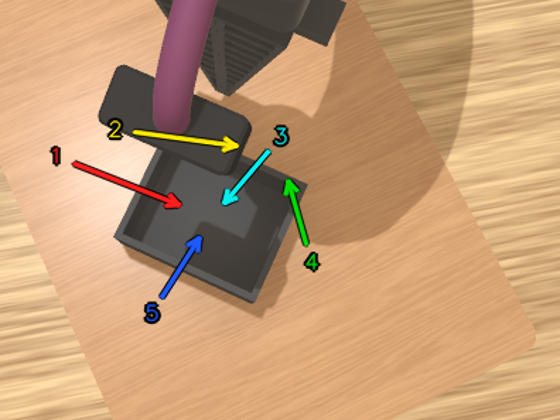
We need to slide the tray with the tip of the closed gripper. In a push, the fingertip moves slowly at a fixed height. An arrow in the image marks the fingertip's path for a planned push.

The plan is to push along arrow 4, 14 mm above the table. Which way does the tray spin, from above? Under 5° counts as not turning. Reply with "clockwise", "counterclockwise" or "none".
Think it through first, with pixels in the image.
The push goes from [306, 243] to [288, 181].
In the image, it goes mostly up.
The center of mass is at [211, 216].
The push's line passes right of the center of mass.
Pushing up, right of the center of mass, turns it counterclockwise.
Answer: counterclockwise
